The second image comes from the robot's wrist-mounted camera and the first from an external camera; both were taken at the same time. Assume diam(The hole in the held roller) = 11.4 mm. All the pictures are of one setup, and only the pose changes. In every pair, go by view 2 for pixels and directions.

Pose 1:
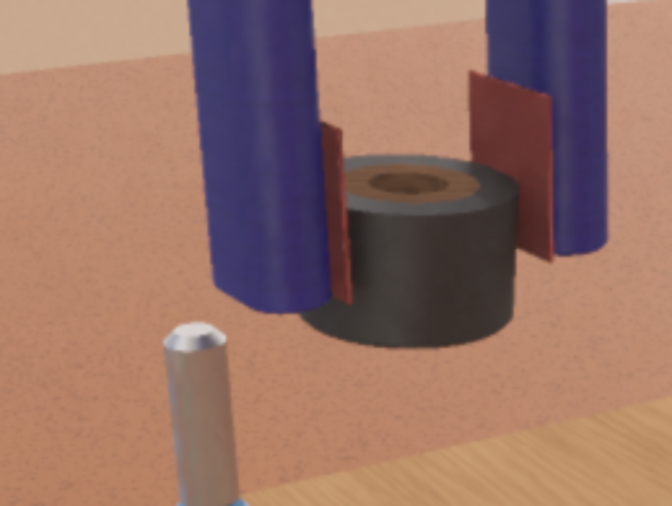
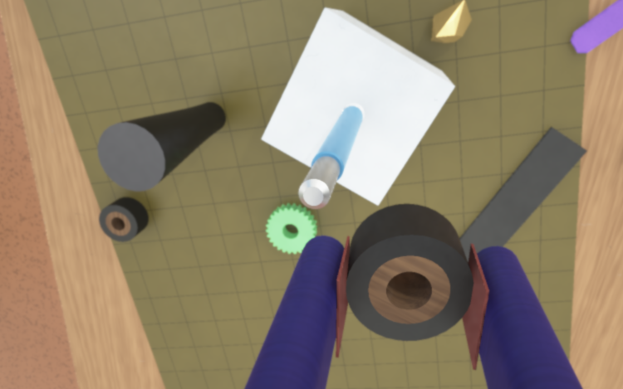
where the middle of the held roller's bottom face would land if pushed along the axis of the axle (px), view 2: (404, 250)

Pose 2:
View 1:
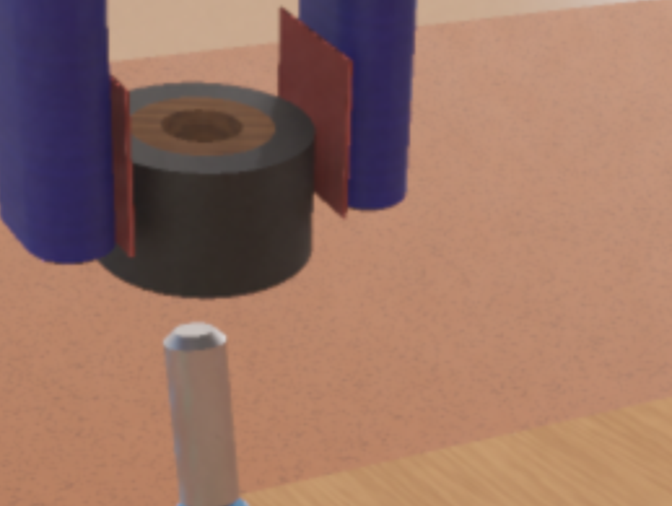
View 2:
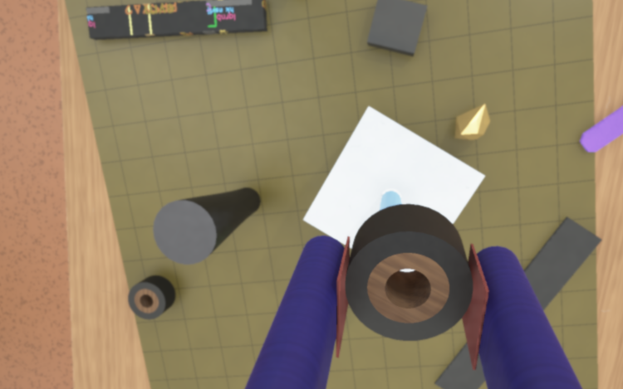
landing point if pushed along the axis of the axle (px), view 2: (405, 245)

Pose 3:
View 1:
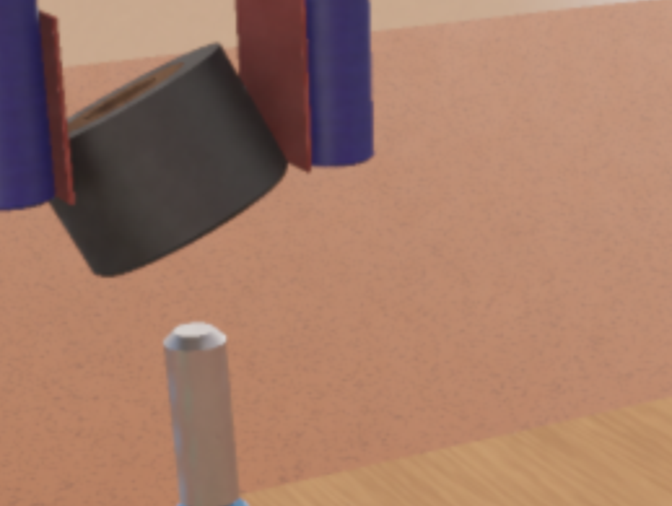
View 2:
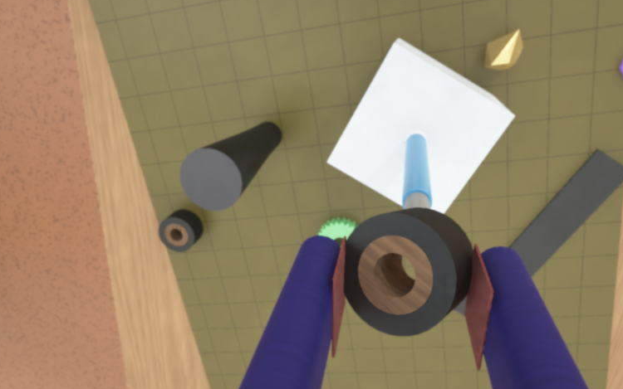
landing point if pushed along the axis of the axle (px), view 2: (419, 238)

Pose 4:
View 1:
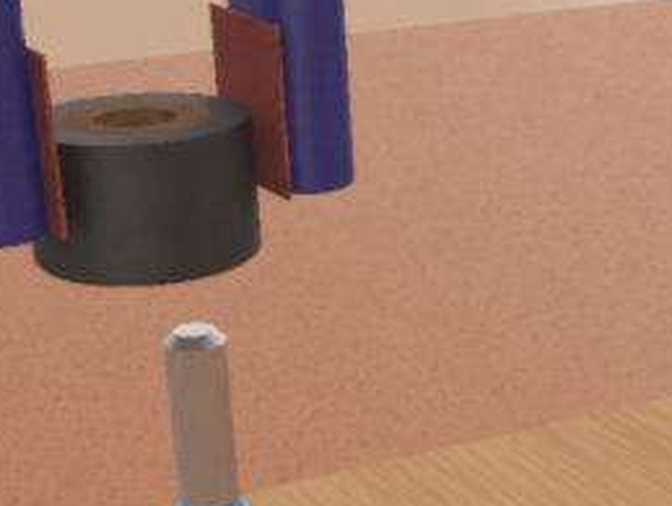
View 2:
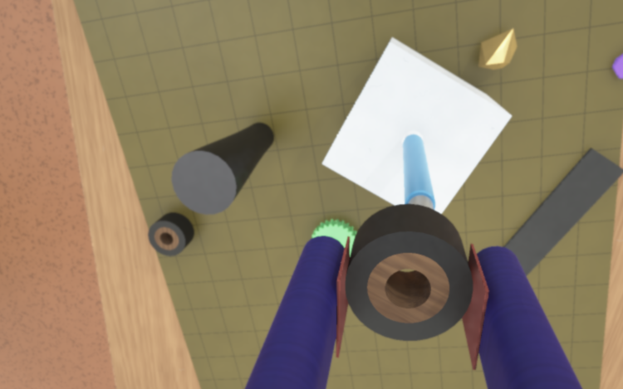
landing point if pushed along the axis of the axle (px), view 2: (406, 236)

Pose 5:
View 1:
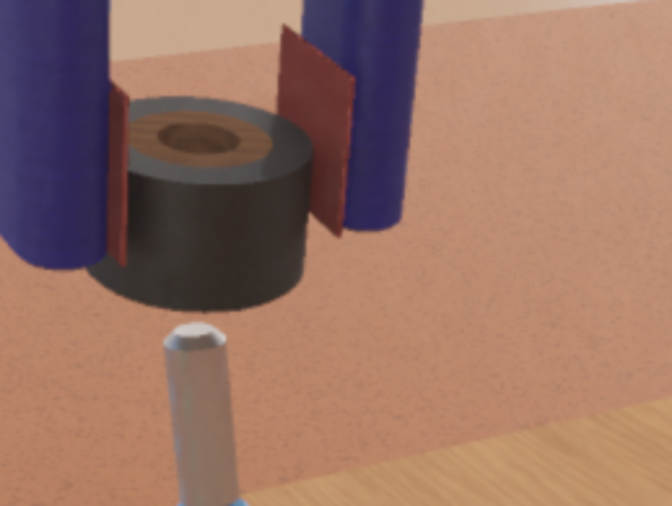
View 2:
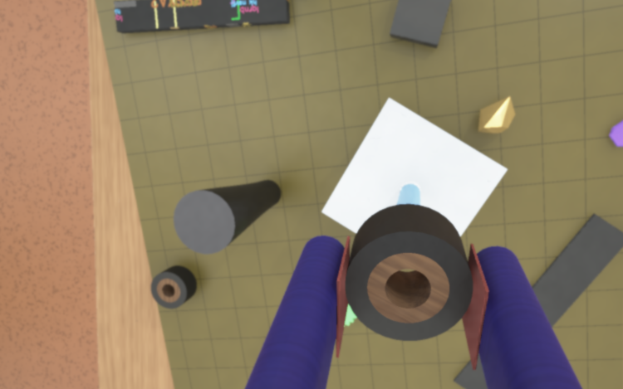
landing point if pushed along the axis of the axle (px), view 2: (407, 246)

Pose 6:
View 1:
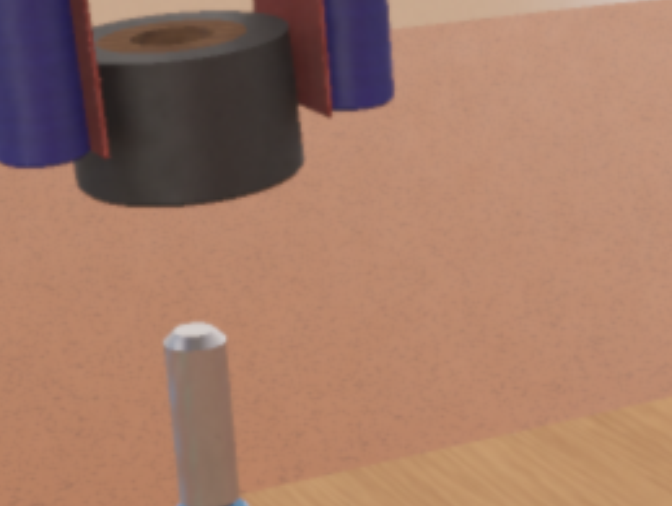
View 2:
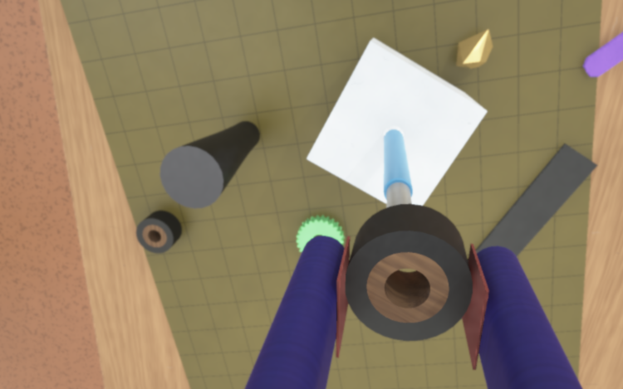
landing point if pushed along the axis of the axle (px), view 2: (404, 223)
